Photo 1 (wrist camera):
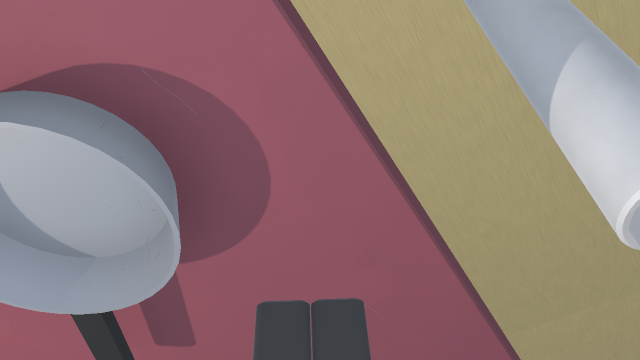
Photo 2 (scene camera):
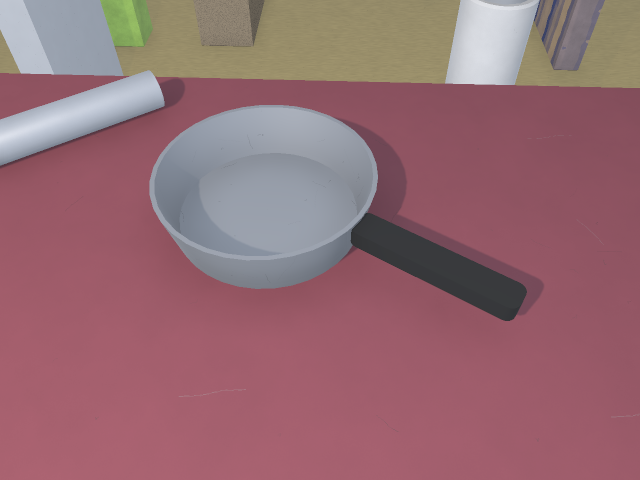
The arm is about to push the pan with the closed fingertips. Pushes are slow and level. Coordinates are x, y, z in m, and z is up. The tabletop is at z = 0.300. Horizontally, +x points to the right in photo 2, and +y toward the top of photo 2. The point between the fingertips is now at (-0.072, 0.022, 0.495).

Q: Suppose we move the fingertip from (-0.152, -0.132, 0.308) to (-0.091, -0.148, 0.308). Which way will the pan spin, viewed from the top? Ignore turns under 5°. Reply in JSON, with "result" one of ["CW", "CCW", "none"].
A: {"result": "CW"}
